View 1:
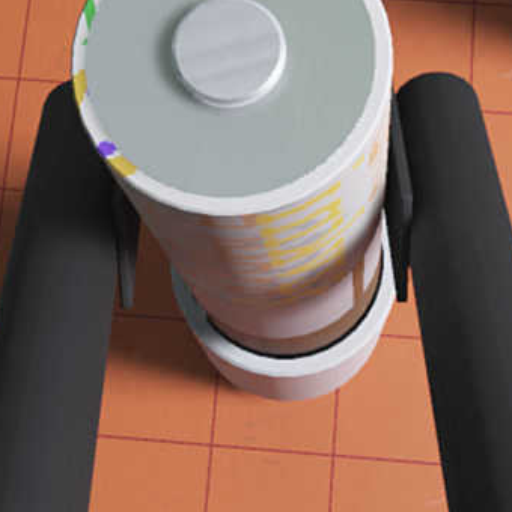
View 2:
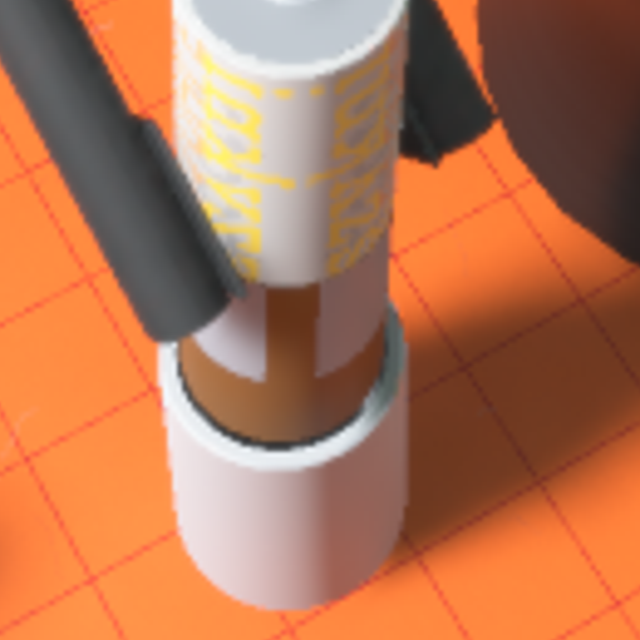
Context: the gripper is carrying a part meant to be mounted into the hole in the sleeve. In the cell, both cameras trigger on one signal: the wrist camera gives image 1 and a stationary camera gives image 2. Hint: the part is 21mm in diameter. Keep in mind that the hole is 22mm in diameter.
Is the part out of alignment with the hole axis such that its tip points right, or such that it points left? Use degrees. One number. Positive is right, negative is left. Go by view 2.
-2
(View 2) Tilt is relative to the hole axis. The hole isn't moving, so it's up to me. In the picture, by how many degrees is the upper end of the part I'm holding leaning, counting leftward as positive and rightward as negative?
-2°
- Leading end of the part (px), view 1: (284,258)
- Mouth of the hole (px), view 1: (284,259)
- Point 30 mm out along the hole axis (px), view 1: (280,202)
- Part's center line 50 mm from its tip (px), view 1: (252,137)
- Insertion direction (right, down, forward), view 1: [0.03, 0.30, 0.95]
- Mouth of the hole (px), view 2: (282,349)
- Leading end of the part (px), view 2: (281,346)
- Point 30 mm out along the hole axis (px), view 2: (273,204)
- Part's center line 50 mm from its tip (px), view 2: (288,90)
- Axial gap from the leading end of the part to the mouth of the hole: 0.5 mm
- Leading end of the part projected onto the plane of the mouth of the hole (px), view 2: (281,349)
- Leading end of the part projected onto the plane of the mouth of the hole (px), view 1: (284,259)
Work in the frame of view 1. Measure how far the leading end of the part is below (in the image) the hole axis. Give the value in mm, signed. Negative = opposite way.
0.0
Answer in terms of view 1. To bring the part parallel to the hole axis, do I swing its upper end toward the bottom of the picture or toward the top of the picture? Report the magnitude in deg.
Down, 1°
